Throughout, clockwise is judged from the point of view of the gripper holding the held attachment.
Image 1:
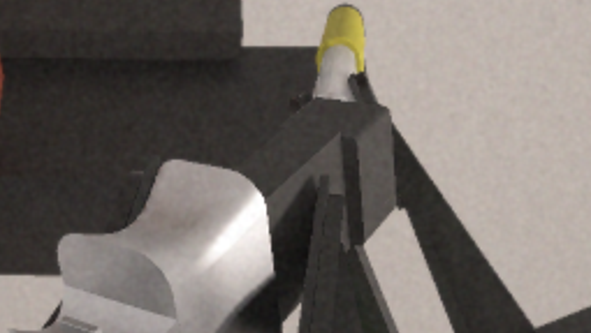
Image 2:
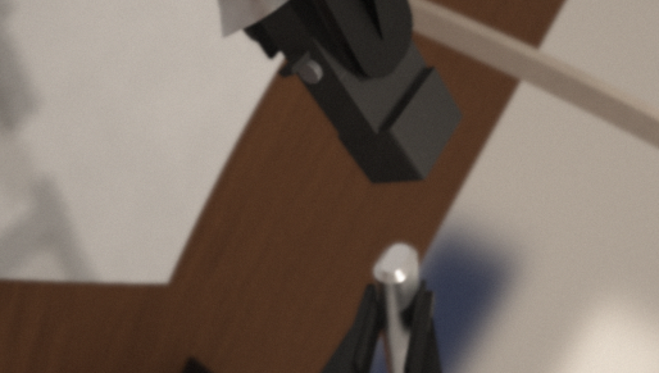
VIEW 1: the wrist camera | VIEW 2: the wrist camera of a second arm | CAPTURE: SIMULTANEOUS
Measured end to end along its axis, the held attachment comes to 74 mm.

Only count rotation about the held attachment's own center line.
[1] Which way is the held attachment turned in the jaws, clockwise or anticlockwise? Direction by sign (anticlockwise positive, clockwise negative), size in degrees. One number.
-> 9.7
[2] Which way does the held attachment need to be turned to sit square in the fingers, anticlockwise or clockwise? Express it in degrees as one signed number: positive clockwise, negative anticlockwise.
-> 9.7
